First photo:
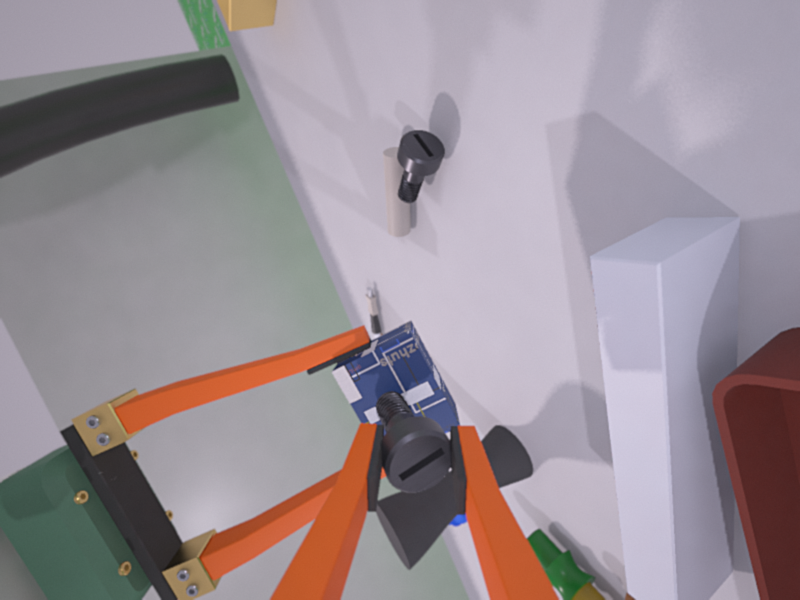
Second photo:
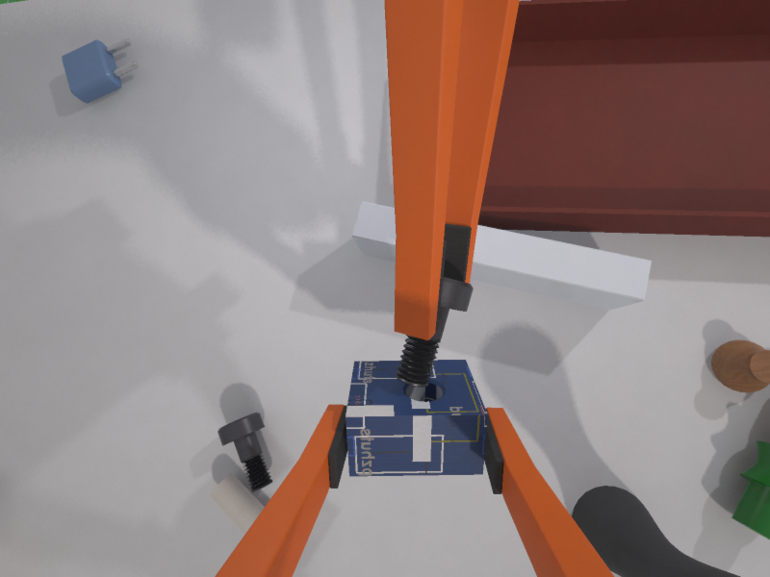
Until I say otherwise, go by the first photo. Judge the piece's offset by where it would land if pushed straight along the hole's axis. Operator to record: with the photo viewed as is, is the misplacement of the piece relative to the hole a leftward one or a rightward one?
Leftward
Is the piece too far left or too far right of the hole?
left
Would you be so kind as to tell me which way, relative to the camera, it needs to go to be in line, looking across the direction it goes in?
Away from the camera
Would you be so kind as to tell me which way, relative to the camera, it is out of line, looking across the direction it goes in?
Toward the camera
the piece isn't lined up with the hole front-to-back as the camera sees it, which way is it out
forward, toward the camera
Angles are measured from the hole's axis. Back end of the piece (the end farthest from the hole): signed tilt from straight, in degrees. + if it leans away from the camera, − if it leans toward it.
4.7°
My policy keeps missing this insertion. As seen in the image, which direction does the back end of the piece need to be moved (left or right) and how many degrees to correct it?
Left, 20.5 degrees
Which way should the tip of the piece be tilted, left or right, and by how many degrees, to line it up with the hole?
Right, 20.5 degrees
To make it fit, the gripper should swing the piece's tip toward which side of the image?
Right
